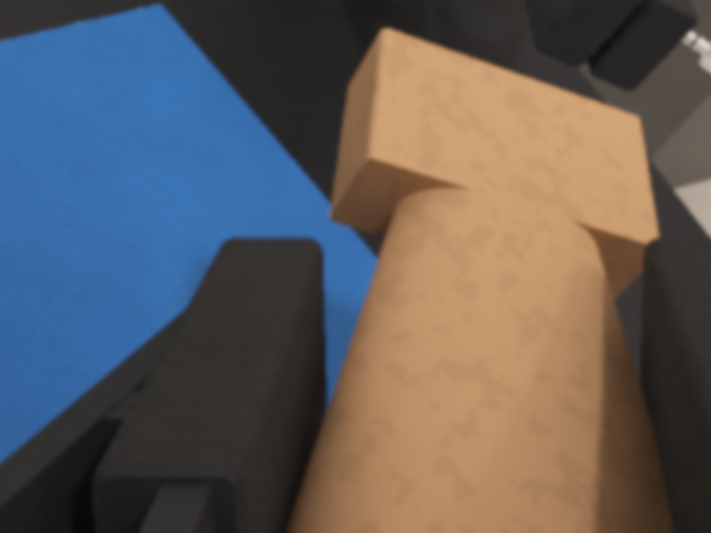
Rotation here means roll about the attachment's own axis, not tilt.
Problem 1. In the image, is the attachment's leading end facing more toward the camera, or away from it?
Away
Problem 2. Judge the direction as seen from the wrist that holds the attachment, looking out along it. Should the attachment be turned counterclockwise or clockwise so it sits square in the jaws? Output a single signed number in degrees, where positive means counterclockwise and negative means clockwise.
26
